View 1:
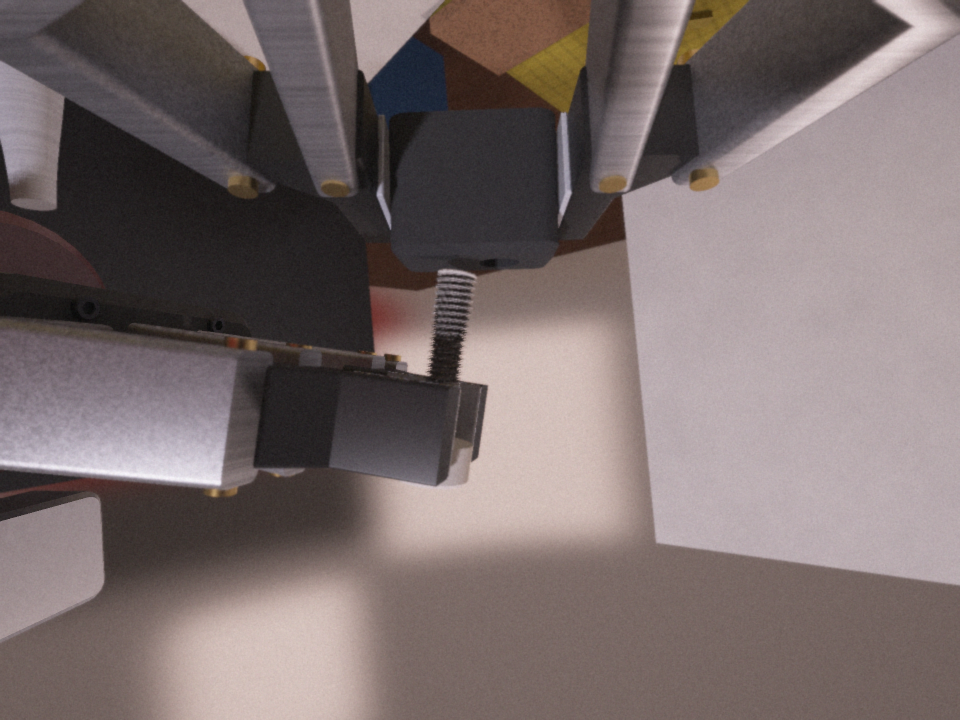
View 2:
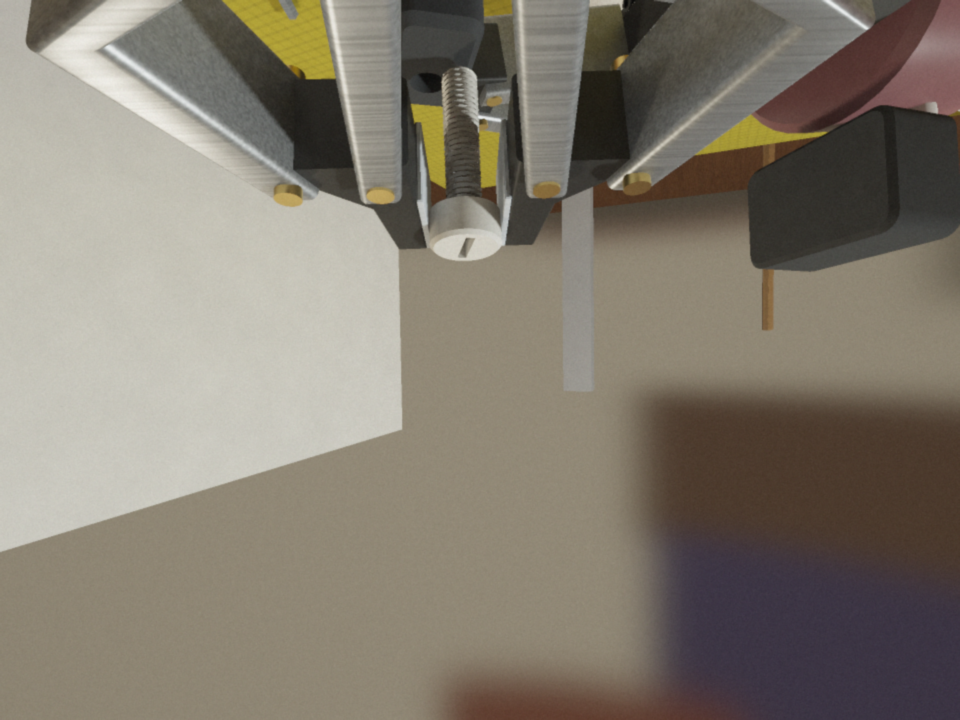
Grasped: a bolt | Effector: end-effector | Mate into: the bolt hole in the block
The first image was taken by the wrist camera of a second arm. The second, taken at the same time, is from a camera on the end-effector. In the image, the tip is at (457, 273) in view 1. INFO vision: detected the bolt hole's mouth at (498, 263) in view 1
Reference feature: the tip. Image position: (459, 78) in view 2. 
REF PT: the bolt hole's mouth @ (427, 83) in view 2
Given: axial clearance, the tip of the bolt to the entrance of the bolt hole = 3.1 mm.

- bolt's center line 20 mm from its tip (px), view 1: (443, 374)
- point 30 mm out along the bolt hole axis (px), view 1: (502, 408)
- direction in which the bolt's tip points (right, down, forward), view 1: [0.14, -0.99, 0.00]
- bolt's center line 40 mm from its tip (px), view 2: (465, 245)
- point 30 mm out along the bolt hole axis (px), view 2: (430, 208)
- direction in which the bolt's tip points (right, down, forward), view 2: [-0.04, -0.98, 0.19]
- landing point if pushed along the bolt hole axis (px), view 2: (458, 65)
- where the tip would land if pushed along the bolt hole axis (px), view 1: (457, 257)
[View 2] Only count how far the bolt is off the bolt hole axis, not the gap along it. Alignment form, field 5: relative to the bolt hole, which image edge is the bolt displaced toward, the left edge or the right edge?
Right edge
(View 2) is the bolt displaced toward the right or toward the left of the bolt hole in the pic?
toward the right
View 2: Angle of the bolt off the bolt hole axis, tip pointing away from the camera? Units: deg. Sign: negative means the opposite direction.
9
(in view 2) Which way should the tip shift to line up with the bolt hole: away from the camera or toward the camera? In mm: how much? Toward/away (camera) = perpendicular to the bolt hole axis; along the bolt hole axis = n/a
away, 7.1 mm
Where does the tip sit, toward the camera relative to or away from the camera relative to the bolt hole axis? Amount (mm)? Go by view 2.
toward, 7.1 mm
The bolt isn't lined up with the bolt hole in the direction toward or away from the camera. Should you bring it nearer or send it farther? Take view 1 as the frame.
Farther
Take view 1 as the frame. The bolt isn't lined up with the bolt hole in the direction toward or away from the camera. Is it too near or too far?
Too near
